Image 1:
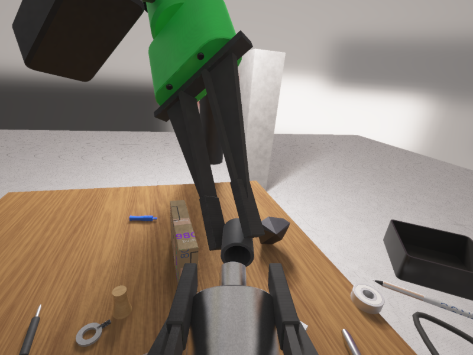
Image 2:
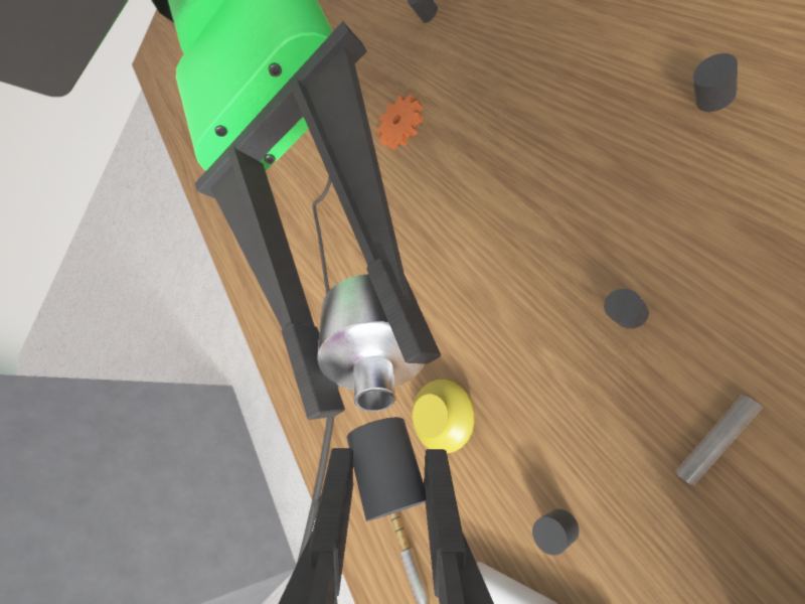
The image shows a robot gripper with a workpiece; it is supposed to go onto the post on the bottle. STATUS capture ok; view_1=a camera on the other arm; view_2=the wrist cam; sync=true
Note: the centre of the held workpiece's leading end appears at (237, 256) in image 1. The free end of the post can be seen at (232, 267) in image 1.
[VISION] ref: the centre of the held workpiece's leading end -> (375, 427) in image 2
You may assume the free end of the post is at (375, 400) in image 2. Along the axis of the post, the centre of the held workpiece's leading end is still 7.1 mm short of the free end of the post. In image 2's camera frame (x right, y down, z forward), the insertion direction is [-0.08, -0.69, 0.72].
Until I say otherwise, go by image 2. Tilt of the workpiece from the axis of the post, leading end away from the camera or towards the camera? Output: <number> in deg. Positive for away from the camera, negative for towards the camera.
-17

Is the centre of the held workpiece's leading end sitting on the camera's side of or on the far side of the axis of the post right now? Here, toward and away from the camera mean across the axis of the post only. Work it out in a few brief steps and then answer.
Image 2: leading end at (375, 427), post at (375, 400)
Image 1: leading end at (237, 256), post at (232, 267)
Let g be the gap along the axis, d the offset away from image 2's camera, and s the offset to the right in image 2
s ≈ -0.3 mm
In image 2 it looks 7.7 mm out along the axis: 0.83 g + 0.55 d = 7.7
In image 1 it looks 5.4 mm out along the axis: 0.9 g - 0.33 d - 0.28 s = 5.4
Solving: g = 7.1 mm, d = 3.3 mm
Answer: Far side

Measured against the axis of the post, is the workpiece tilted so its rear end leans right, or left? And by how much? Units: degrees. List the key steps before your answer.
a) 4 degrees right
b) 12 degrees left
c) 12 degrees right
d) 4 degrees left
Leading end at (375, 427)
20 mm back along its center line: (394, 500)
If it were straight, that would be at (378, 498)
The difference has a component of 16.2 px right
At about 3.8 px/mm, that's 16.2 / 3.8 = 4.3 mm
Its rear end leans asin(4.3 / 20) = 12° that way, so its leading end points left
Answer: c
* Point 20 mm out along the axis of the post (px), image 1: (232, 232)
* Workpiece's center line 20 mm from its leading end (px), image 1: (237, 233)
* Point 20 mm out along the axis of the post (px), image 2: (378, 465)
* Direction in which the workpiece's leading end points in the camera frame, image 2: [-0.29, -0.84, 0.47]
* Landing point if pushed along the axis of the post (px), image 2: (374, 406)
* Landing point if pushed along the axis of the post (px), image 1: (237, 269)
